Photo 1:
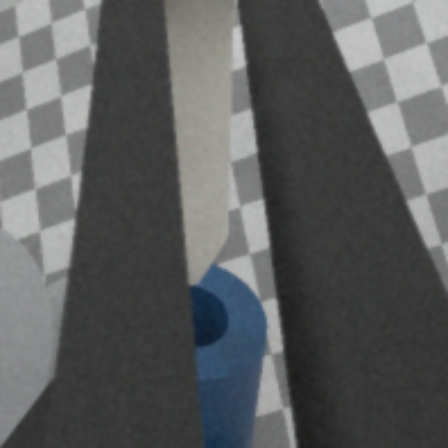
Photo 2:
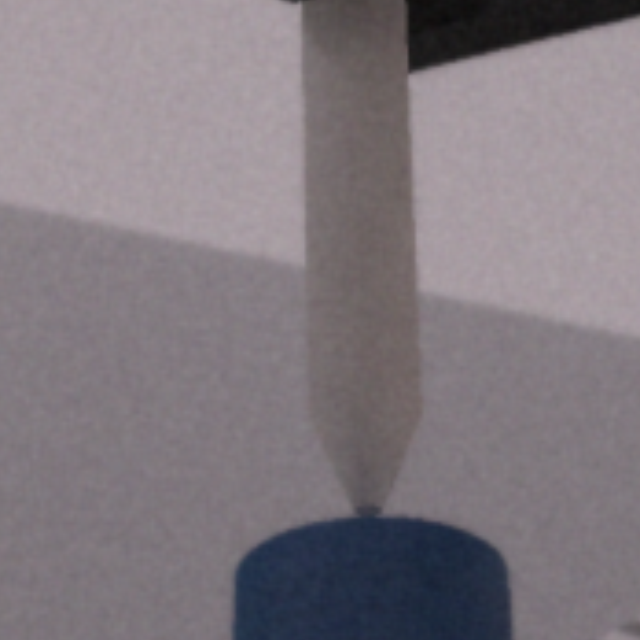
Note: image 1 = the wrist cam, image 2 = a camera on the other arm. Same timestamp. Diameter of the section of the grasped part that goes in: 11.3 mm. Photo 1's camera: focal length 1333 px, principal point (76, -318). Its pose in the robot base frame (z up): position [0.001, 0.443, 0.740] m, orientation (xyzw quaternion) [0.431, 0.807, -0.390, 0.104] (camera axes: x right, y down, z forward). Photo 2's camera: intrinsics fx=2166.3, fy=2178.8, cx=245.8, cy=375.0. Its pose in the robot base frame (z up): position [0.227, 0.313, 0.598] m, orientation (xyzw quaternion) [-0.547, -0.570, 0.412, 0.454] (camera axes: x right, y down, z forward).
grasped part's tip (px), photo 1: (192, 277)
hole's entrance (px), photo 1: (187, 314)
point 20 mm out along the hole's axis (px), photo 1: (199, 214)
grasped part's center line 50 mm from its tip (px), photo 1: (195, 19)
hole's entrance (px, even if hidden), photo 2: (370, 580)
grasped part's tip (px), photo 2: (368, 510)
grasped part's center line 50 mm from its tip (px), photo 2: (355, 72)
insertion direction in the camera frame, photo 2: [0.00, 0.85, -0.53]
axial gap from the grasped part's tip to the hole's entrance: 7.5 mm
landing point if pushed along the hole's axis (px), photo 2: (370, 581)
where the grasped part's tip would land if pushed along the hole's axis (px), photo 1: (187, 314)
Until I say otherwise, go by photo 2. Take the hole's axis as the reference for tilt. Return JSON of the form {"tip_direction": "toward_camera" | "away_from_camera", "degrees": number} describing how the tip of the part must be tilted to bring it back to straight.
{"tip_direction": "toward_camera", "degrees": 6}
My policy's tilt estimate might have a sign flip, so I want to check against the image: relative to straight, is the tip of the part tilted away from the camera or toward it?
The tip is tilted away from the camera.
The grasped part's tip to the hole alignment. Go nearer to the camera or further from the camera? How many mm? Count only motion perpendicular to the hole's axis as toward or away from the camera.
0.0 mm
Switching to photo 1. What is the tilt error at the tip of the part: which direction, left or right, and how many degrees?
Right, 5°
